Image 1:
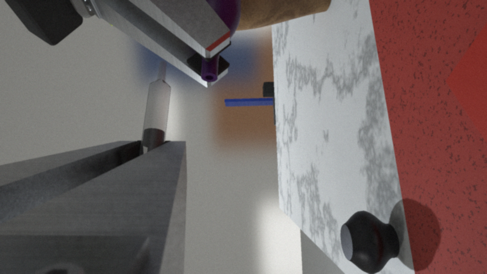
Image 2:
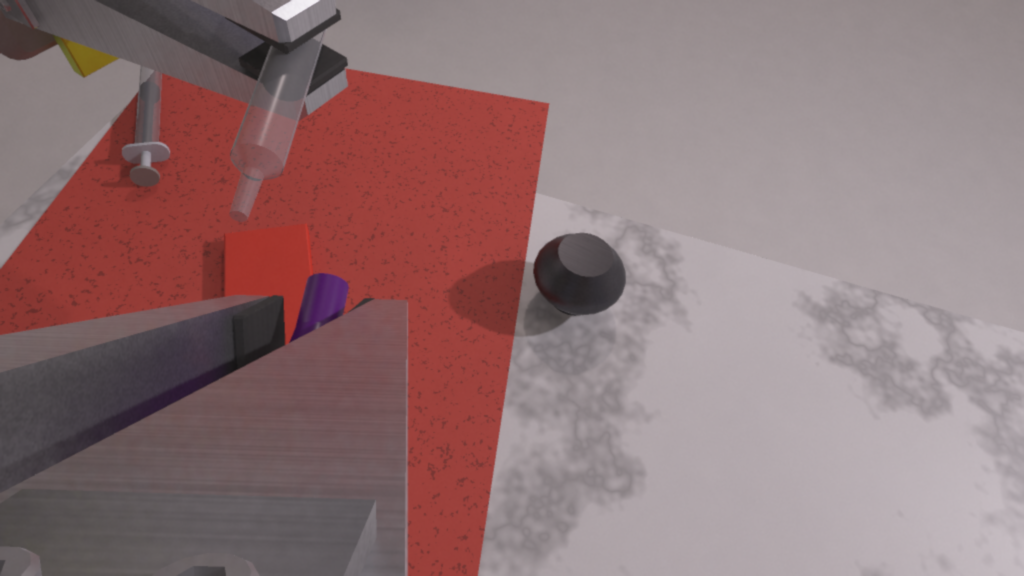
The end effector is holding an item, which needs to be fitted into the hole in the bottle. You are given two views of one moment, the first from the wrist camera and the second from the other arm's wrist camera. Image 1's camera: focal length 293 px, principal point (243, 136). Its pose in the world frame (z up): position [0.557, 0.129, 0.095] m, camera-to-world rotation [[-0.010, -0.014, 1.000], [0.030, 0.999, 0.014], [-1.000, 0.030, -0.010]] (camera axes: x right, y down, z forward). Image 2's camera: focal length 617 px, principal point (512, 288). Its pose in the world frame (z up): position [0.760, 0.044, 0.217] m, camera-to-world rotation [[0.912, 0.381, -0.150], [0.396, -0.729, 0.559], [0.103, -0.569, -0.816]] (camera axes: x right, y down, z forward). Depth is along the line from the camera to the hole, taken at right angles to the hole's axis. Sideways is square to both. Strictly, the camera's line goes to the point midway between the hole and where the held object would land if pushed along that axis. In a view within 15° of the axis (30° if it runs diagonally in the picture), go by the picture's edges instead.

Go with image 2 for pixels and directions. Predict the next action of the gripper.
Move the item 19 mm right and 15 mm to the far side. Then push it straight in.
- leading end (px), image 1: (163, 62)
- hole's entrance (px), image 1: (209, 77)
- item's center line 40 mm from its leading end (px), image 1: (153, 143)
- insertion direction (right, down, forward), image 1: [0.01, -0.93, 0.36]
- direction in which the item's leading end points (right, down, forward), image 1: [0.01, -0.93, 0.36]
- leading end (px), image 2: (238, 216)
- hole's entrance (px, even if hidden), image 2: (327, 284)
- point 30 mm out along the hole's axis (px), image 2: (352, 176)
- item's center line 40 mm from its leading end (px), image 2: (288, 69)
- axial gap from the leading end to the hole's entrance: 0 mm
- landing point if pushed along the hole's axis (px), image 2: (238, 217)
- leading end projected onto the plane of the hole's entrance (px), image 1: (163, 62)
